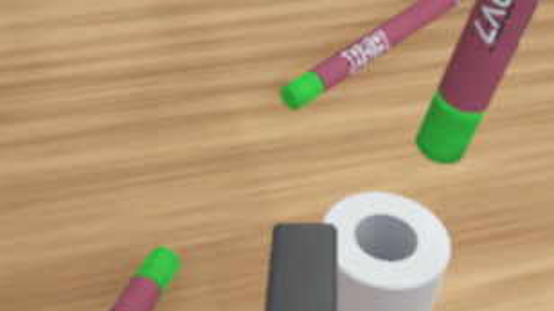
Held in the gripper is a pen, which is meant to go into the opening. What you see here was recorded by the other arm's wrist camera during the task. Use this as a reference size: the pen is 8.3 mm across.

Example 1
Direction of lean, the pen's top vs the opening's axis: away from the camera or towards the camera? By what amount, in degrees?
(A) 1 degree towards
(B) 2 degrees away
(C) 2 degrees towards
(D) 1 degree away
B
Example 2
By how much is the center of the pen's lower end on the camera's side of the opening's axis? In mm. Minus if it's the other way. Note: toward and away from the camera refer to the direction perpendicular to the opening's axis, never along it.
1
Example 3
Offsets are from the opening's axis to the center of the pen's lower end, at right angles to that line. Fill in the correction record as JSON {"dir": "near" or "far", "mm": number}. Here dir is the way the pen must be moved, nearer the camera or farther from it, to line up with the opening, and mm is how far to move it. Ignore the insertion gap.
{"dir": "far", "mm": 1}
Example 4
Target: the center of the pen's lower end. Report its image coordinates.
[437, 150]
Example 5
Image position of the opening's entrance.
[386, 237]
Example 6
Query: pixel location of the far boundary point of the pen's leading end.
[440, 138]
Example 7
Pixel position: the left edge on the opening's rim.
[354, 228]
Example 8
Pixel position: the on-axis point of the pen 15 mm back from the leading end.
[471, 79]
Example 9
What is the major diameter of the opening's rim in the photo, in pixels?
66
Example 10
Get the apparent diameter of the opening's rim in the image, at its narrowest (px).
47
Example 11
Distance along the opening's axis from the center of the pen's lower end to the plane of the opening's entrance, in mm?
23 mm
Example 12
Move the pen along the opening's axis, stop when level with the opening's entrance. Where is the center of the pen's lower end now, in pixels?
[409, 247]
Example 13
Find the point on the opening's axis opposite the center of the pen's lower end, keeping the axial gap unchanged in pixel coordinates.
[412, 139]
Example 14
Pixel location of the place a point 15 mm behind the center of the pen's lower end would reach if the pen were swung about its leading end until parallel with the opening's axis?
[458, 77]
